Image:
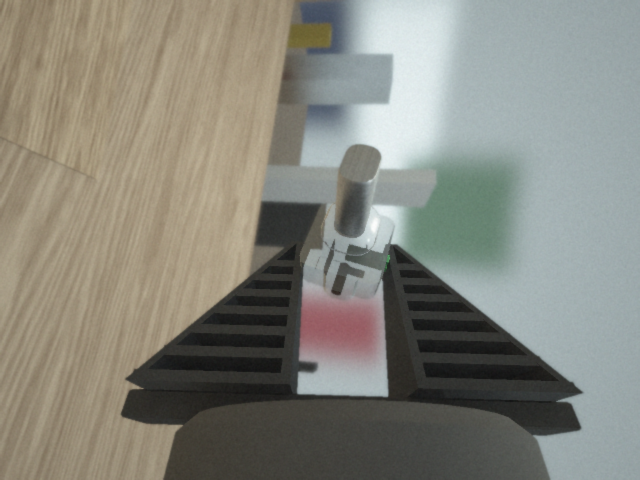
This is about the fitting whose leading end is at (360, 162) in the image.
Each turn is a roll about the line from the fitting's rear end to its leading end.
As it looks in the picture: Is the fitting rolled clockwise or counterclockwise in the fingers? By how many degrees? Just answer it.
17° clockwise
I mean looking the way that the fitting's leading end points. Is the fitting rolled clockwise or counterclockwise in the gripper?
Counterclockwise
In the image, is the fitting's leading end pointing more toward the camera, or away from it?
Toward
